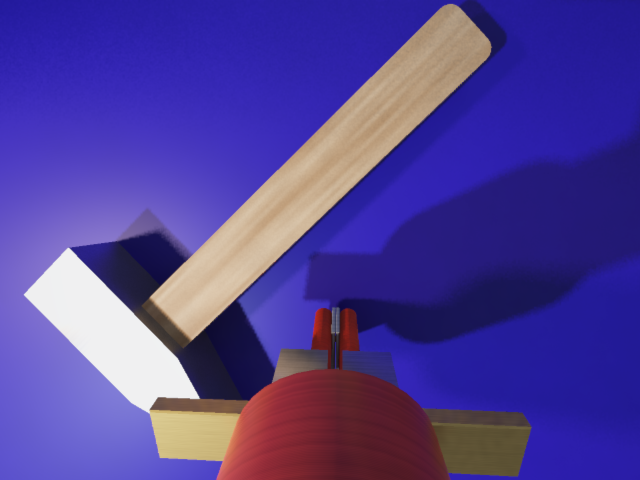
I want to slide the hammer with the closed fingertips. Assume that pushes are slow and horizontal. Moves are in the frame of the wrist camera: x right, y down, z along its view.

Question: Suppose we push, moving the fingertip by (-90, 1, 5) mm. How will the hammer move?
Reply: It slides along with almost no turn.
